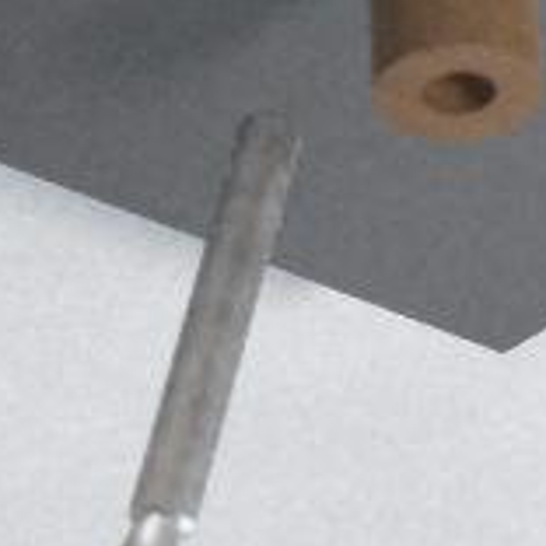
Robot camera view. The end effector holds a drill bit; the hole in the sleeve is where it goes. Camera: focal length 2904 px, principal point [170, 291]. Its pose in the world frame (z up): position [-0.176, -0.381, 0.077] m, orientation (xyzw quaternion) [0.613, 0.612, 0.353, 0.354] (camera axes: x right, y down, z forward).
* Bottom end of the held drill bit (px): [271, 127]
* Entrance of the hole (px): [458, 93]
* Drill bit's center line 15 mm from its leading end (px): [206, 359]
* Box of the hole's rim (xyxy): [419, 72, 496, 115]
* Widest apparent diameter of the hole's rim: 77 px
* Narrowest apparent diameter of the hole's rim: 42 px
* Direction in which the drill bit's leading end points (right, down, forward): [0.25, -0.84, 0.48]
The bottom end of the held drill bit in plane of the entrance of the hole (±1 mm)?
Yes
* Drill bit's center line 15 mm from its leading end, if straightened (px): [276, 366]
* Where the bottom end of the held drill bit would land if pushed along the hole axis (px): [271, 120]
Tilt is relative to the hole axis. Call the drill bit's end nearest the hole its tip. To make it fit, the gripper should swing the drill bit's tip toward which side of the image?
Left
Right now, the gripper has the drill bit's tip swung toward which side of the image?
Right
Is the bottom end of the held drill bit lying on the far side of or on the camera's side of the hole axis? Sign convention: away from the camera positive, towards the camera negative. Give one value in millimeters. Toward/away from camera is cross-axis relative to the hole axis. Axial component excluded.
2
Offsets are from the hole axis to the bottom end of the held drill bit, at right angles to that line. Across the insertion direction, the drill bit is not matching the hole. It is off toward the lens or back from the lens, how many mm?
Back from the lens, 2 mm.
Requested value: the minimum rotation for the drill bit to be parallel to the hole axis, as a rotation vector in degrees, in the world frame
[-14, -1, 0]
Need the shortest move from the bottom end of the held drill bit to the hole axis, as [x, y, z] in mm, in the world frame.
[-2.6, 10.1, 0.0]
